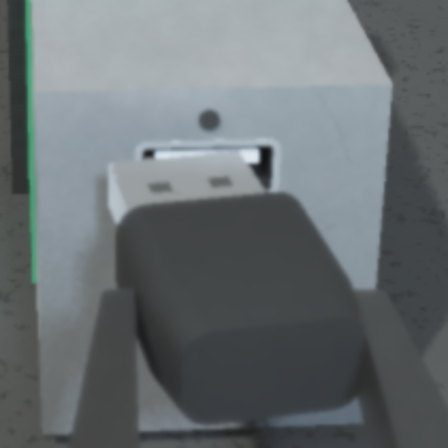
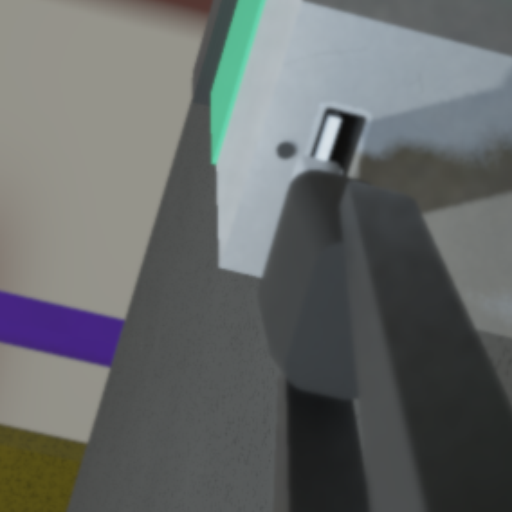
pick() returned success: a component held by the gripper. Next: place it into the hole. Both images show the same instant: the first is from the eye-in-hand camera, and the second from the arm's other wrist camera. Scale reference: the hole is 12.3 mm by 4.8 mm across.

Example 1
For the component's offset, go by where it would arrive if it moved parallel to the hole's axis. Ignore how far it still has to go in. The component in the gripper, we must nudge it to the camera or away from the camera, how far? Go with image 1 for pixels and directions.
Away from the camera, 3.2 mm.

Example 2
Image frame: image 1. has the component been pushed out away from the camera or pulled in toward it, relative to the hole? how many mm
pulled in toward the camera, 3.2 mm

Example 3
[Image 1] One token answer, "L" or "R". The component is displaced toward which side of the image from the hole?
L

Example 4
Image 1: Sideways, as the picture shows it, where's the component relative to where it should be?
Too far left

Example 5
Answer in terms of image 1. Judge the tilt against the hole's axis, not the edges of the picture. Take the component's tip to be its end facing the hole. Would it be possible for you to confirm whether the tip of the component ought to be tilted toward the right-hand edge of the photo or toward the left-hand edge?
It ought to be tilted toward the right-hand edge.

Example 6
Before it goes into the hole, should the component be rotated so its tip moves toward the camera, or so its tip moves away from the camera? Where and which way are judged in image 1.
It should be rotated so its tip moves away from the camera.
